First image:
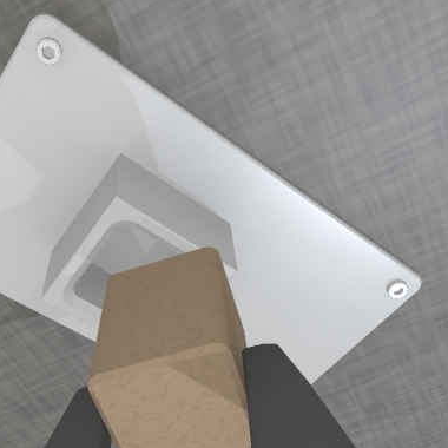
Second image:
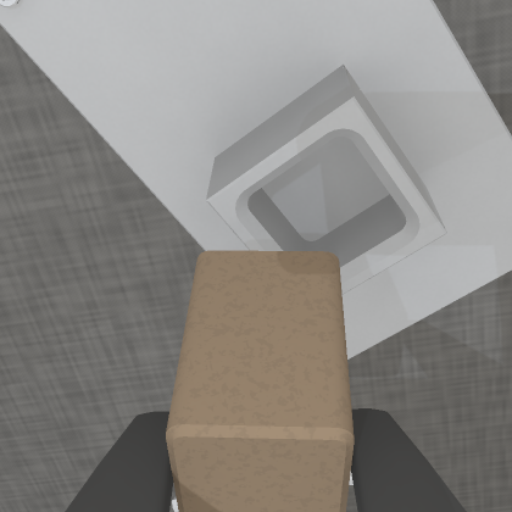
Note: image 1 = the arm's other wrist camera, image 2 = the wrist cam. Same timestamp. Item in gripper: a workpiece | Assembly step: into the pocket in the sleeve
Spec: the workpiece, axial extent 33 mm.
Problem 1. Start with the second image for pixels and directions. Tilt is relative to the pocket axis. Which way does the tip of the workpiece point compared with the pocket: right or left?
Right
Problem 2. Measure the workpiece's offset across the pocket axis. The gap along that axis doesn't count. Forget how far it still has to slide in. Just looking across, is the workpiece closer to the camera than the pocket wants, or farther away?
farther away
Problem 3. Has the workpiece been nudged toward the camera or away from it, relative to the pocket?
Away from it
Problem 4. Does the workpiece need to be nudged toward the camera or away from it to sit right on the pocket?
Toward it
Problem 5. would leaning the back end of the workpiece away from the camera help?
no
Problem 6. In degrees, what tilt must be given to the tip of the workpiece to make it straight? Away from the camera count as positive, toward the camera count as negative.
+8°
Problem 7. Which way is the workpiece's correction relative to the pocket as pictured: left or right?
Right
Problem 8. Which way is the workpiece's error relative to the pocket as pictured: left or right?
Left
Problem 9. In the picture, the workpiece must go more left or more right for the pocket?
More right
